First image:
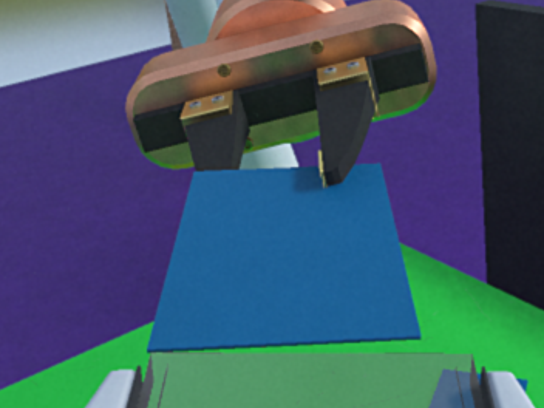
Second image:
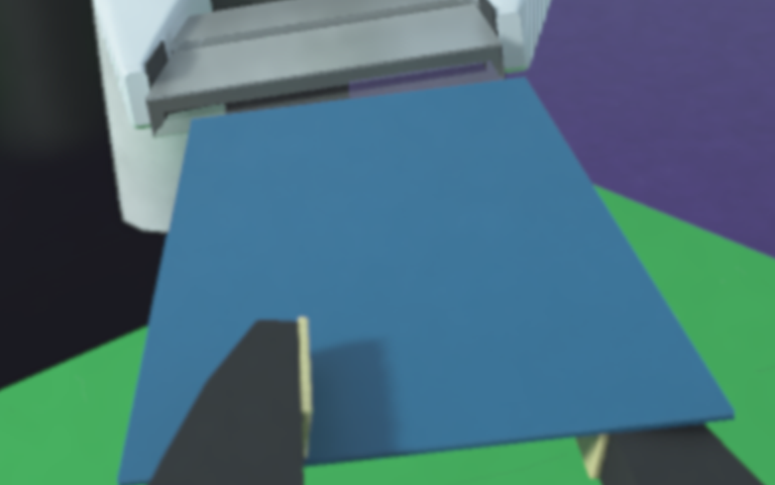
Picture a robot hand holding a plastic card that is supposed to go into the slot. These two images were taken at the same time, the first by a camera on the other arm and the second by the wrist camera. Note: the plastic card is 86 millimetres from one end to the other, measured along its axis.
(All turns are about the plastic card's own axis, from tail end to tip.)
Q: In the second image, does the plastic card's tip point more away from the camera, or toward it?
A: away
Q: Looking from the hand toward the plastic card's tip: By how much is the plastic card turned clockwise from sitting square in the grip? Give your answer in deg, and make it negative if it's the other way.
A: -12
